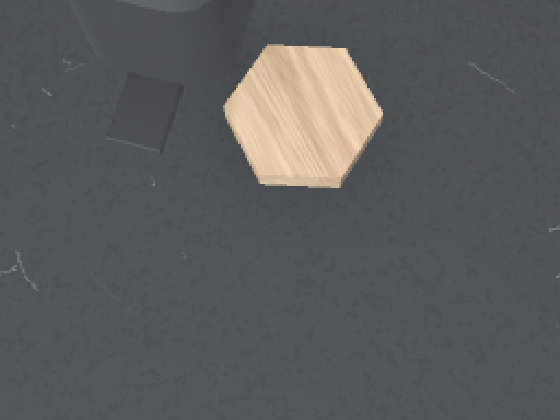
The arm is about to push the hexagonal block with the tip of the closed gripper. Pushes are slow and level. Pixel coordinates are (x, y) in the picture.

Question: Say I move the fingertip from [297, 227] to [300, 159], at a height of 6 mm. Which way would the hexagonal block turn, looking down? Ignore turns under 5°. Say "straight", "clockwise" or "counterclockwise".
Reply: straight
